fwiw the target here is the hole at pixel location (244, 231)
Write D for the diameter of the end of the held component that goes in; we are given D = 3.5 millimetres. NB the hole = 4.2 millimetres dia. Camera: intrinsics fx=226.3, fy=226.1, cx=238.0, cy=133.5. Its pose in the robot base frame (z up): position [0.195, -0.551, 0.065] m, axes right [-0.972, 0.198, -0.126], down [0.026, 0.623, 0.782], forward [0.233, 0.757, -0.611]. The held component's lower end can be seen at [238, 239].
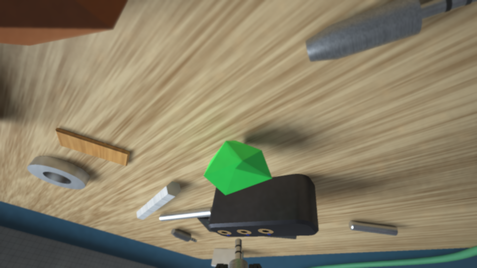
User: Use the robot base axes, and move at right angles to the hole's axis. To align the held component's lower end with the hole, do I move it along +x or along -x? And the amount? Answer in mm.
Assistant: 0.1 mm +x

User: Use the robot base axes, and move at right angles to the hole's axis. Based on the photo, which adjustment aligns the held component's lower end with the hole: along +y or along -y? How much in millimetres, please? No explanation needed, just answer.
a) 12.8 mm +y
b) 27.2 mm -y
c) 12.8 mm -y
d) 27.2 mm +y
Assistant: a

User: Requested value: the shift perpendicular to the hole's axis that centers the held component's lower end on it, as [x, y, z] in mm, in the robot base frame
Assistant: [0.1, 12.8, 0.0]

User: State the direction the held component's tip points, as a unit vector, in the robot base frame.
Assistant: [0.20, 0.40, -0.90]

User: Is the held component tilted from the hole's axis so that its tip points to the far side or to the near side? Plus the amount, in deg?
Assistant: Hard to tell from this view: probably between 4° to the far side and 40° to the far side. A closer look or another angle would help.

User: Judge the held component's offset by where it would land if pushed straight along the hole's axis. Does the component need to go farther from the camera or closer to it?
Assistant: Farther from the camera, by 12.6 mm.
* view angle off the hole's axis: 75°
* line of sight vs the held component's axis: 52°
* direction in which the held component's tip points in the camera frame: [0.00, -0.45, 0.89]
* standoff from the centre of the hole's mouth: 7.8 mm
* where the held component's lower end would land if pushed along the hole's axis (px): [240, 225]
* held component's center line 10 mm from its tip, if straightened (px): [236, 260]
